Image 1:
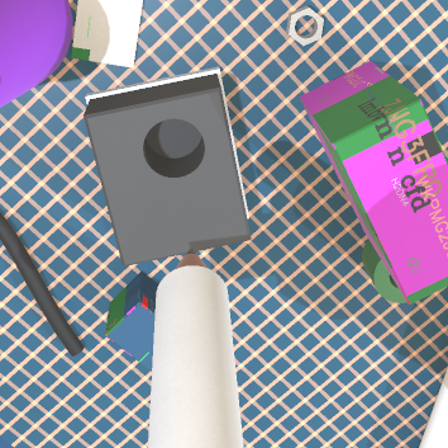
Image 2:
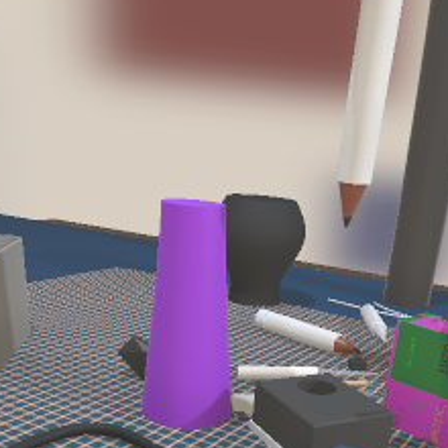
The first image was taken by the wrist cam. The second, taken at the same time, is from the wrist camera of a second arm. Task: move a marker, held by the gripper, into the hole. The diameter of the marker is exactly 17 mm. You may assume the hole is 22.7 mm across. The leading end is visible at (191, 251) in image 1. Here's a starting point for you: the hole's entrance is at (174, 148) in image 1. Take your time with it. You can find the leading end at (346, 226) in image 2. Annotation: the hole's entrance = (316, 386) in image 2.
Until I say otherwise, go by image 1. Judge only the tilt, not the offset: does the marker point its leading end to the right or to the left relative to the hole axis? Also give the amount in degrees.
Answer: right, 1.2°

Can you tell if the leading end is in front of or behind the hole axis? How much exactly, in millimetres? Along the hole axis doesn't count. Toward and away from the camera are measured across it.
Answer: behind, 1 mm

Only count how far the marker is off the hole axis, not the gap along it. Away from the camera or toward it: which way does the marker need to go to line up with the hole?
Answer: toward

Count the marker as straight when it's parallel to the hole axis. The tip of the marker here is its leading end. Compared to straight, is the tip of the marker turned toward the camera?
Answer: Yes
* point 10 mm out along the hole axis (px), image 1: (174, 157)
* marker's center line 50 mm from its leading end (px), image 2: (363, 114)
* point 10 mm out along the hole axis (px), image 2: (319, 370)
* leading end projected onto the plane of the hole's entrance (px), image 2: (323, 387)
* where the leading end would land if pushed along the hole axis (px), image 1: (184, 151)

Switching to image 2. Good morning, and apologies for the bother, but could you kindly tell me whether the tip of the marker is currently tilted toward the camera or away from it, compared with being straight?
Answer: Away
